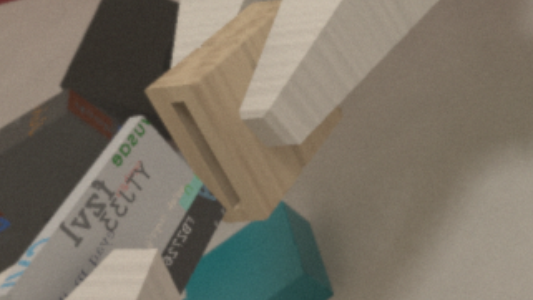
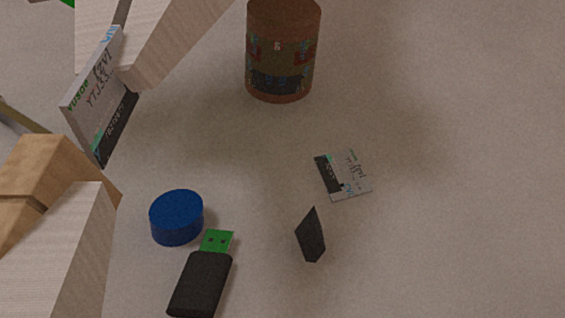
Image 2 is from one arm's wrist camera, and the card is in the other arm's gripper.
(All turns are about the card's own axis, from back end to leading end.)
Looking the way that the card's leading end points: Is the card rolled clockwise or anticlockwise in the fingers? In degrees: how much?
anticlockwise, 13°
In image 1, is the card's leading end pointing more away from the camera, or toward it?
away
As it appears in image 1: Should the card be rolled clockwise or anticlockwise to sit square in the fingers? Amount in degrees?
clockwise, 13°
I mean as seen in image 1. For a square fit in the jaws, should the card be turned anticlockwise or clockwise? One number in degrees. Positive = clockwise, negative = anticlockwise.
13
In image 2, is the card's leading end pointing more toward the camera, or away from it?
toward
